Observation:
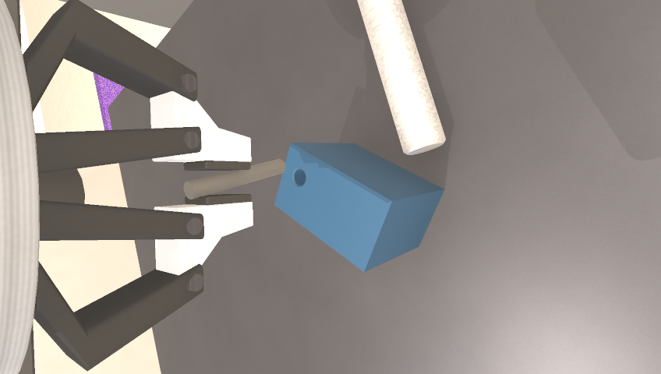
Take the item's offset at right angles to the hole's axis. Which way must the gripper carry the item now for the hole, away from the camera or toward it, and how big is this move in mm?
Away from the camera, 3.8 mm.
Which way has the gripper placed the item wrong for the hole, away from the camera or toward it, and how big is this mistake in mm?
Toward the camera, 3.8 mm.
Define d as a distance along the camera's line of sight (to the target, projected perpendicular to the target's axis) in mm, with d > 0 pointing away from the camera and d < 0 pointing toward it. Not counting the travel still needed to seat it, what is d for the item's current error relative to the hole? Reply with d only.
-3.8
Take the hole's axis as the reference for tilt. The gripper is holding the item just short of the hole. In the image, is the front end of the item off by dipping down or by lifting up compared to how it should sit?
up
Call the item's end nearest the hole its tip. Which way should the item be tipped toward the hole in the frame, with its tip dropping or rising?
dropping
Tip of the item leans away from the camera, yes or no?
Yes
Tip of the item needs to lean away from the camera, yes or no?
No
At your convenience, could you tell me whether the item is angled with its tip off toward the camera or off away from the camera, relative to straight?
Away
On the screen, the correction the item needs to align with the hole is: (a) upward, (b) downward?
(b) downward
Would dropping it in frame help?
Yes
